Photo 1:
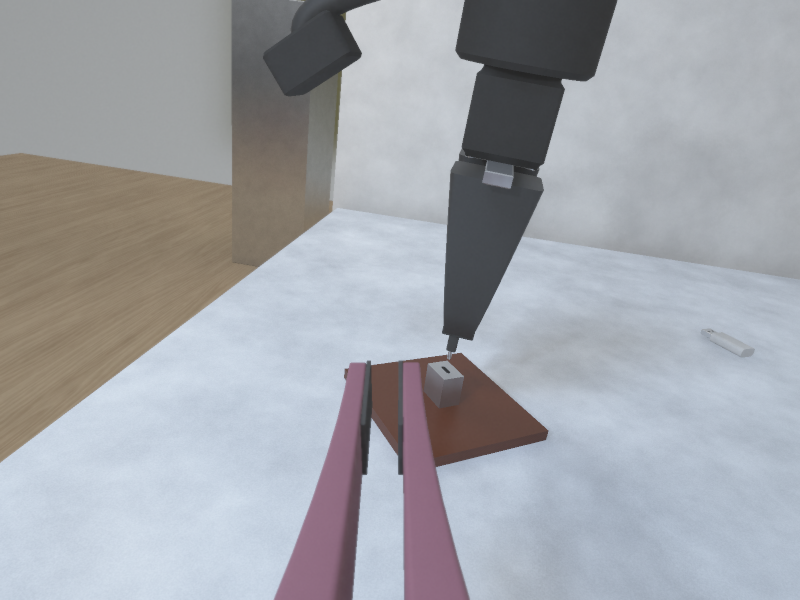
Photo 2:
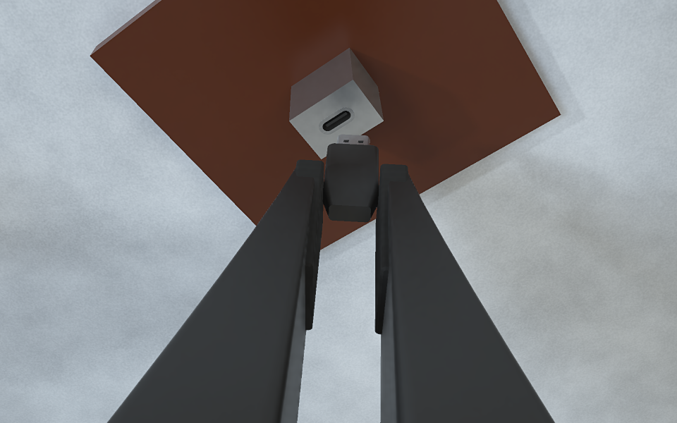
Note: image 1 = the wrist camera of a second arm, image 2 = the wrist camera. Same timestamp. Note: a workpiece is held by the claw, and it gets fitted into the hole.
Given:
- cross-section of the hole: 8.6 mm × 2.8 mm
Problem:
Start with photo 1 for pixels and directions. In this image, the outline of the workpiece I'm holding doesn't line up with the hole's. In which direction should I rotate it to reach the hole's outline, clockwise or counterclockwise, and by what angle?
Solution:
Counterclockwise, 36°.
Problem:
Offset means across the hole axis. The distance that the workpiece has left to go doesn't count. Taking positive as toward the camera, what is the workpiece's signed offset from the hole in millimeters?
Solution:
-4.2 mm
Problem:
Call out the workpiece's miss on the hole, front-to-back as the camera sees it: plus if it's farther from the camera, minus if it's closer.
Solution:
+4.2 mm
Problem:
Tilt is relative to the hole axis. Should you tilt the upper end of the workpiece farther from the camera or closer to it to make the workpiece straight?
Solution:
farther
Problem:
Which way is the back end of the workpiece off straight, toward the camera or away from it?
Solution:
Toward the camera, by 4°.
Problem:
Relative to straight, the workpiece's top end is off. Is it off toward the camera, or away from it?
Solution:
toward
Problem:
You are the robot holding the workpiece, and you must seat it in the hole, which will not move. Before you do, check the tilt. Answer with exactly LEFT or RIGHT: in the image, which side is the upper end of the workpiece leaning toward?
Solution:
RIGHT
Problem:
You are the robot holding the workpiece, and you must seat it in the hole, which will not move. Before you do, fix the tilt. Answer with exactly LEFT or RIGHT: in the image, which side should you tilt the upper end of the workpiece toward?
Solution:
LEFT
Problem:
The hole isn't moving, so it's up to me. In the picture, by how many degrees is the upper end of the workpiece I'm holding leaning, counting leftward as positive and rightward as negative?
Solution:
-3°
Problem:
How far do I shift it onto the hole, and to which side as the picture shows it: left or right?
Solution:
0.8 mm to the left
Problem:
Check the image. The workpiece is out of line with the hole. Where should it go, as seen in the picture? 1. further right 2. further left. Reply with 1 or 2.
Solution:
2
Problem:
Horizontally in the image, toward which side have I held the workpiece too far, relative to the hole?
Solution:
The right.
